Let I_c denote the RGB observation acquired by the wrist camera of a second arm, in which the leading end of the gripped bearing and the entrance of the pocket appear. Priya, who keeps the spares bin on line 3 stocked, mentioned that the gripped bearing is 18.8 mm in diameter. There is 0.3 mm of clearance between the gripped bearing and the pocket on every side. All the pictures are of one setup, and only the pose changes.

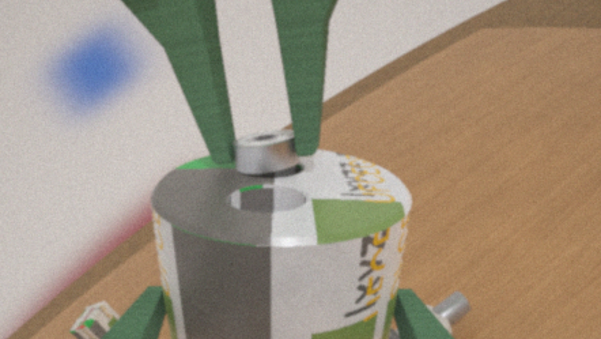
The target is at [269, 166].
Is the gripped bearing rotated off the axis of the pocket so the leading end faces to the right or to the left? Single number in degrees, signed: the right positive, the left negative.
9

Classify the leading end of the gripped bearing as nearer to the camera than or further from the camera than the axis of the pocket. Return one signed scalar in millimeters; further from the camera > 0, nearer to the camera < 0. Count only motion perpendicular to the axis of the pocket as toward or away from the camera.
-1.8

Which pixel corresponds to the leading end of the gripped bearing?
[268, 163]

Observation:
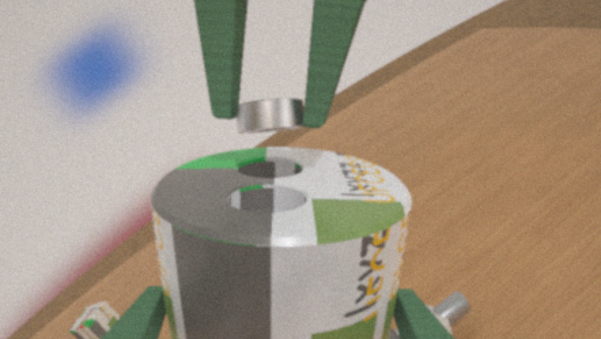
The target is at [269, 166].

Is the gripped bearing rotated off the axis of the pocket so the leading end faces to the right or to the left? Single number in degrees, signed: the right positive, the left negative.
6

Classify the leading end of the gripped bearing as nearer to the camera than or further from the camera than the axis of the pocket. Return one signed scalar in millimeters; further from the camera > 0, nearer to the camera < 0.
-3.4

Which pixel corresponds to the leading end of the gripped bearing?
[271, 129]

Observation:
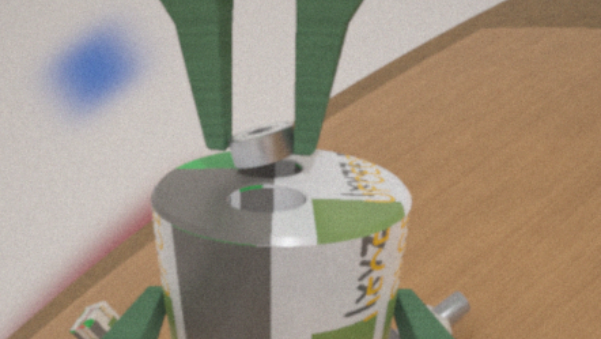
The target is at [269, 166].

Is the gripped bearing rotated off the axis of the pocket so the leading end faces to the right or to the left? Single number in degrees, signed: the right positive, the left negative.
15

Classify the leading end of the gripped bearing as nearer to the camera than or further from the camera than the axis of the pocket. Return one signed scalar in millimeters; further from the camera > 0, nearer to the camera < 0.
-3.6

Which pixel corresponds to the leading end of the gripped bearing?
[267, 156]

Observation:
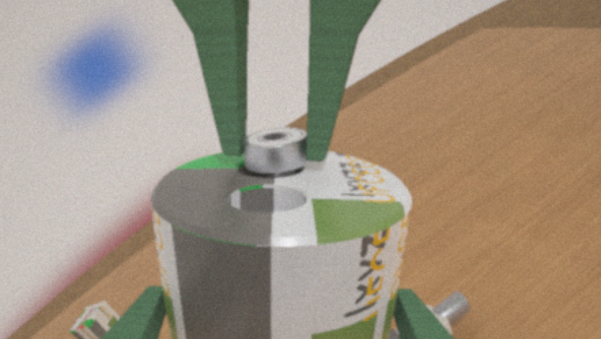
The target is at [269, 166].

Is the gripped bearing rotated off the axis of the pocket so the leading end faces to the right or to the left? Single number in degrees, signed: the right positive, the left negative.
7

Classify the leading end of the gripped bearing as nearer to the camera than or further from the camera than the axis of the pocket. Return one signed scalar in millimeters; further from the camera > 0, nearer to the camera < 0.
1.4

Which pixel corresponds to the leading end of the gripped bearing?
[277, 160]

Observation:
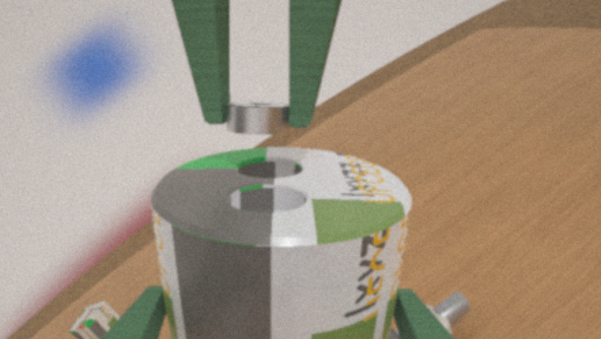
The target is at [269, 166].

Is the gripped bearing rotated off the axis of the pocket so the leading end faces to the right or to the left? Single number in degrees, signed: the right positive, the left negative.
-2

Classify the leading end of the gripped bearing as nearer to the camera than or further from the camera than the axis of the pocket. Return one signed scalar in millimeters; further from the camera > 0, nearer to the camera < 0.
0.8

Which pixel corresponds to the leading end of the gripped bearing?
[259, 130]

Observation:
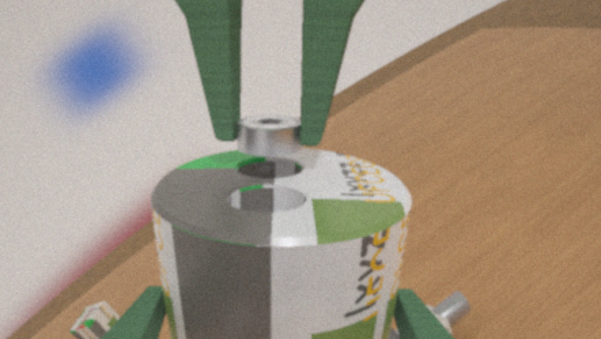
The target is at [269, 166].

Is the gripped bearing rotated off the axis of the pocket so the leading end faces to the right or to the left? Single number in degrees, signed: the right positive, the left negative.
0

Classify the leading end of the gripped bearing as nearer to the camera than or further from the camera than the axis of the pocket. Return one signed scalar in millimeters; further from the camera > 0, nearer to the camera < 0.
0.0

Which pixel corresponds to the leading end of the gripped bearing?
[270, 147]

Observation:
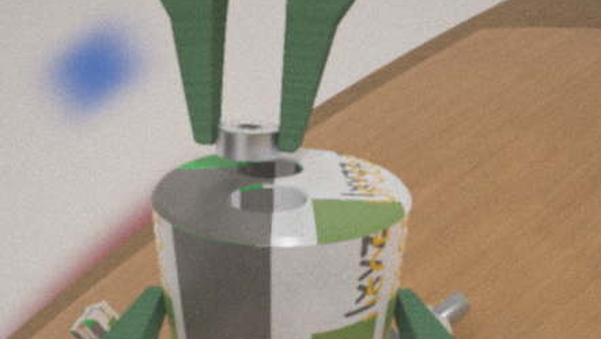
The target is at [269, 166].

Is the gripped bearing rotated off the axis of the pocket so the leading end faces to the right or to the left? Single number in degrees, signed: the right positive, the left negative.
-3

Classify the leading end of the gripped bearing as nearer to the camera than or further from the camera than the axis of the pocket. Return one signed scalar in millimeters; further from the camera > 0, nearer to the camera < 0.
-1.1

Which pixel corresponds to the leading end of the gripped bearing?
[248, 152]

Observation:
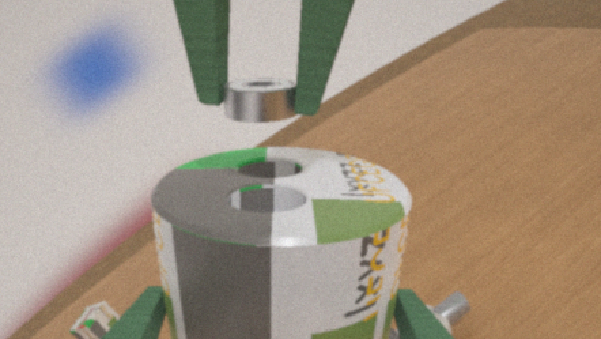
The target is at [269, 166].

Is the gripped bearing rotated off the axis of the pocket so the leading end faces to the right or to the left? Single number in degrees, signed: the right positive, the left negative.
1

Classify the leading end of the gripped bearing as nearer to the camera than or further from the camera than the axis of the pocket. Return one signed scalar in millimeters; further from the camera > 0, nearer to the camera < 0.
-12.0

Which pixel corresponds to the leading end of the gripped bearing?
[261, 112]
